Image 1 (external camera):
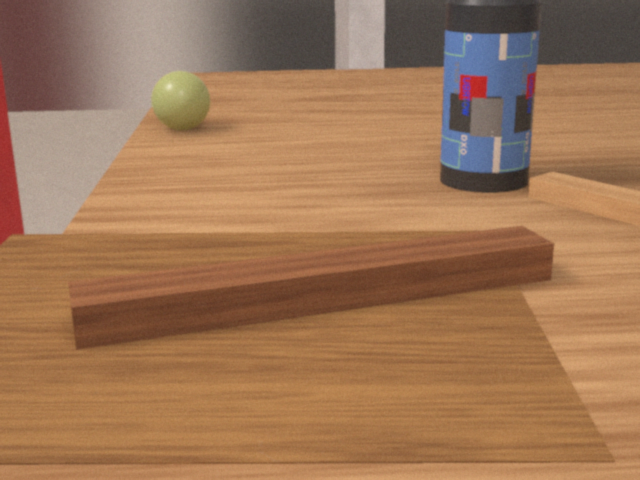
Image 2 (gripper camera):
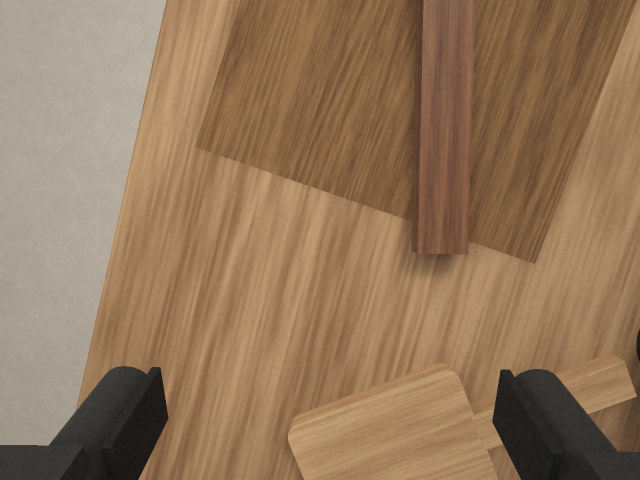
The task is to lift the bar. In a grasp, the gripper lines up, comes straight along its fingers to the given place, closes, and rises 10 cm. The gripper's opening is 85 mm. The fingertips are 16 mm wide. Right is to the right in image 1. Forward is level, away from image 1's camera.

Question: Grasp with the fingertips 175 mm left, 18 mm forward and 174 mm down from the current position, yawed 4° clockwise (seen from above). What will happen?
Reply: It's held firmly, and lifts cleanly.
